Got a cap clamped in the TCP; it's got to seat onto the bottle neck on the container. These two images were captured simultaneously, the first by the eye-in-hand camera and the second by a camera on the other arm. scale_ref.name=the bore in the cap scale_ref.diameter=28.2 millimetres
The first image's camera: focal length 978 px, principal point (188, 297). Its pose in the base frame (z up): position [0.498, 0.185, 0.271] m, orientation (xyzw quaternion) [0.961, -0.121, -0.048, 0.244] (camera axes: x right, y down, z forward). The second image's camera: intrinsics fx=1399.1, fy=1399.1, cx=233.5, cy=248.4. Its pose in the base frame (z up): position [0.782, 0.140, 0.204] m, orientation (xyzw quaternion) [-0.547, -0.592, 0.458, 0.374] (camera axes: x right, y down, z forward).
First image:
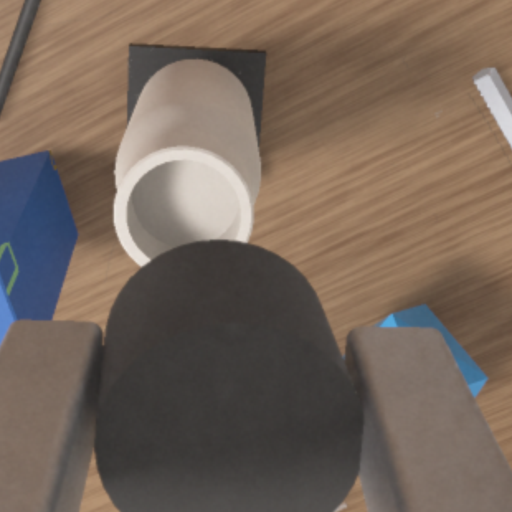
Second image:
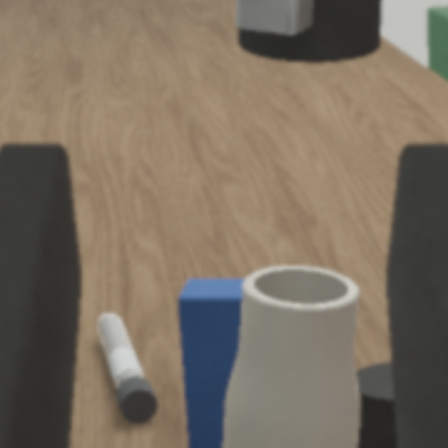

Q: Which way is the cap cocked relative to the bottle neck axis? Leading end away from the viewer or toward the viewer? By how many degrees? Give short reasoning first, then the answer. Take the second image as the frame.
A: If it were straight, the cap would be seen about 78° from end-on
It's seen about 75° from end-on
Its back end leans 78 - 75 = 3° toward the viewer, so its leading end points away from the viewer
=> Away, 3 degrees

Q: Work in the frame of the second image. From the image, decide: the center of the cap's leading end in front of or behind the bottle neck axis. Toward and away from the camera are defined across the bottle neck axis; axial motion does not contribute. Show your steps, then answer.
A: The second image: leading end at (308, 44), bottle neck at (301, 286)
The first image: leading end at (216, 343), bottle neck at (183, 216)
Let g be the gap along the axis, d the offset away from the second image's camera, and s the offset to the right in the second image
s ≈ -2.0 mm
In the second image it looks 52.4 mm out along the axis: 0.93 g + 0.37 d = 52.4
In the first image it looks 6.4 mm across the axis (right is positive): -0.92 d - 0.4 s = 6.4
Solving: g = 58.8 mm, d = -6.1 mm
=> In front

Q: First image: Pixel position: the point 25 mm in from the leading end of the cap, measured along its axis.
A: (229, 439)

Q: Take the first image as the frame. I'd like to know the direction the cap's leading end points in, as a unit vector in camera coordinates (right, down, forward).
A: [-0.03, -0.40, 0.92]

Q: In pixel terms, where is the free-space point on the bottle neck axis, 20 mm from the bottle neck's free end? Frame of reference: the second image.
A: (306, 205)

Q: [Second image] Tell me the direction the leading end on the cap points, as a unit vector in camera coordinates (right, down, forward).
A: [0.00, 0.92, 0.39]

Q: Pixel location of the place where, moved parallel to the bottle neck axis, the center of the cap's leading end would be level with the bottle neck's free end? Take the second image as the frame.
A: (291, 295)

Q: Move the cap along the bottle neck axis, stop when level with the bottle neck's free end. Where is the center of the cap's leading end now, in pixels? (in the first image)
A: (216, 216)

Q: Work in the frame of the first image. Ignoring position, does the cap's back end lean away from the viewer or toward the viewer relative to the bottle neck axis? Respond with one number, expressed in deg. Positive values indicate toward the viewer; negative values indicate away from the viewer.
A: -1

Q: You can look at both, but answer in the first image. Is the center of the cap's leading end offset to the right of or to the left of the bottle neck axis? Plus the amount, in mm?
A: Right, 6.4 mm

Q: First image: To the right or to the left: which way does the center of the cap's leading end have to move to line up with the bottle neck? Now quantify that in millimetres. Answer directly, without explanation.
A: Left, 6.4 mm
